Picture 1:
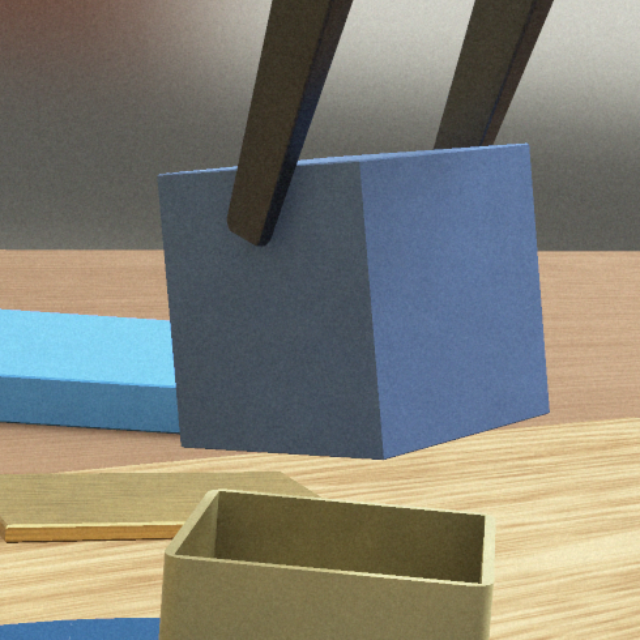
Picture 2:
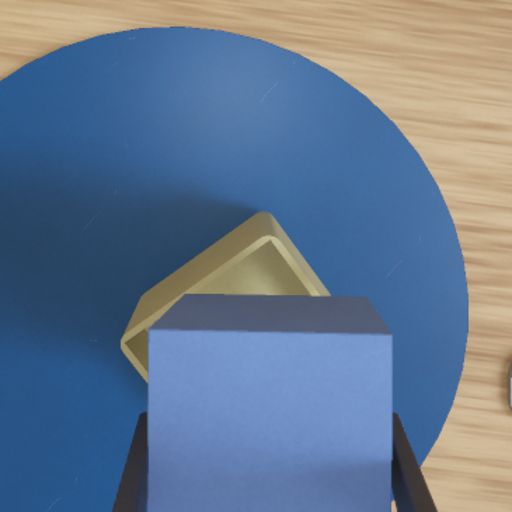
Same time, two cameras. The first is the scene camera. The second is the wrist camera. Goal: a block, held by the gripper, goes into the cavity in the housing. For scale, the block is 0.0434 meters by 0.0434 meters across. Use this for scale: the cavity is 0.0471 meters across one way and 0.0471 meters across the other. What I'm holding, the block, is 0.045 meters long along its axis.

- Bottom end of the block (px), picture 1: (366, 430)
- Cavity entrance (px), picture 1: (340, 533)
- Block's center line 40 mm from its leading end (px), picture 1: (346, 189)
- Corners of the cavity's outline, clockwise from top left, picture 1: (219, 490), (485, 515), (481, 583), (174, 554)
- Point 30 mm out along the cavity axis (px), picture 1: (353, 352)
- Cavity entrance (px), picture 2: (249, 361)
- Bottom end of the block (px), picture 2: (274, 384)
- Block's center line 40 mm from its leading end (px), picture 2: (268, 443)
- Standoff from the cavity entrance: 16.5 mm
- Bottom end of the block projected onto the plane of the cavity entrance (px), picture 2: (271, 359)
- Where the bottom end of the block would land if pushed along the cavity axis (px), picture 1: (359, 528)

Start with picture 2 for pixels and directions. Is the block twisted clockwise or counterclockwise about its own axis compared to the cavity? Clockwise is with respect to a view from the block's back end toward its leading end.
Clockwise

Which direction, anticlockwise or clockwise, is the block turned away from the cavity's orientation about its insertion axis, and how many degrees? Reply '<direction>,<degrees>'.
clockwise,36.0

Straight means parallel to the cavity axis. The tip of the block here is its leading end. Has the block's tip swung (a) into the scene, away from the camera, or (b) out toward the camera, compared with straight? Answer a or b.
a

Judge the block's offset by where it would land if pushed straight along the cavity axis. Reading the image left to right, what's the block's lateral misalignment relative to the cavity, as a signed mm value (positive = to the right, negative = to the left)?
+5.6 mm

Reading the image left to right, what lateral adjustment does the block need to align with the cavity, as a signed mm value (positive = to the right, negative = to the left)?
-5.6 mm

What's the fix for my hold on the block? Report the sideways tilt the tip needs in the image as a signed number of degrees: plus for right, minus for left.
-3.7°

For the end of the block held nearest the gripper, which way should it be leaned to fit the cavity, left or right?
right

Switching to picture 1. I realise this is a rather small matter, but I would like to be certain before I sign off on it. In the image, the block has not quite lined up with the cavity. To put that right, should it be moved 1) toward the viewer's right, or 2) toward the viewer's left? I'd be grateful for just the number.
2

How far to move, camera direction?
4.7 mm toward the camera.

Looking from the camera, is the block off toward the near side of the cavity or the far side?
Far side
